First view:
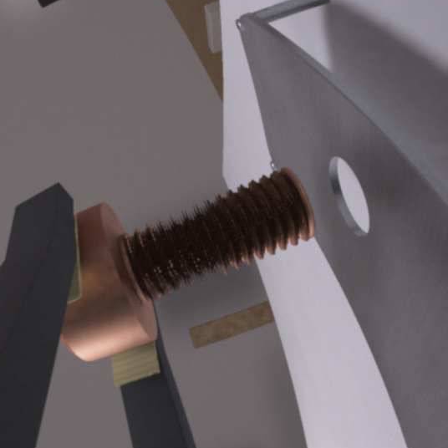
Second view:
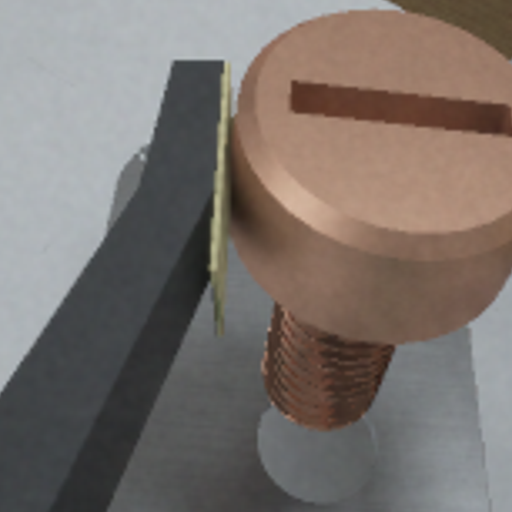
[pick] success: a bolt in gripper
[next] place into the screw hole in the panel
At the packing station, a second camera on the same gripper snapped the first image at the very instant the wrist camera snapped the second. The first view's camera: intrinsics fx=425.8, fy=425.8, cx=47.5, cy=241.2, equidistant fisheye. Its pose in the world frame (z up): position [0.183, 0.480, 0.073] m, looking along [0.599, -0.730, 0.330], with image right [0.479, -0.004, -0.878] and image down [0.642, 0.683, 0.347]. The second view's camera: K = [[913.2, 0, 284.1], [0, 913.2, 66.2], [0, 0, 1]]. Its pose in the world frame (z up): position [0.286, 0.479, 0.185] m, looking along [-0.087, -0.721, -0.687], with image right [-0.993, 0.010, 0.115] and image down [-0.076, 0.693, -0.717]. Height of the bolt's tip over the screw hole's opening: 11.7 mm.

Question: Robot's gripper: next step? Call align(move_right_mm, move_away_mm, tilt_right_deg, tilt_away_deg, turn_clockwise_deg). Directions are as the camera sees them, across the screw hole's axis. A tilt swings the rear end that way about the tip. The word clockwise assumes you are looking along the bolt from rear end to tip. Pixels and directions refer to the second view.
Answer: align(2.8, -5.1, 0, 2, 0)
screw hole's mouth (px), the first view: [348, 197]
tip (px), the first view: [299, 202]
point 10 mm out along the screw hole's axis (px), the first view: [314, 211]
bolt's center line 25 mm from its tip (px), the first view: [211, 238]
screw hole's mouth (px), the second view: [317, 440]
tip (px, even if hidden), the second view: [319, 375]
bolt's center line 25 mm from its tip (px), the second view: [343, 297]
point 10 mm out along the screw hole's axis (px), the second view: [326, 413]
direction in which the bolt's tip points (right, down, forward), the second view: [-0.11, 0.70, 0.71]
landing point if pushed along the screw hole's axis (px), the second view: [310, 407]
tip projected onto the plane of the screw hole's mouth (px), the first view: [337, 186]
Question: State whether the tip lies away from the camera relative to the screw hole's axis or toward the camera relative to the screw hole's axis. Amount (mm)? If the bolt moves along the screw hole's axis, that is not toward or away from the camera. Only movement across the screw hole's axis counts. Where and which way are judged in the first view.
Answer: 4.7 mm away
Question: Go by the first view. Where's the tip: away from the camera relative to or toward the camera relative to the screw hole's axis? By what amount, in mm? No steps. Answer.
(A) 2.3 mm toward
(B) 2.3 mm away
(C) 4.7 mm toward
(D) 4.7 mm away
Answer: D
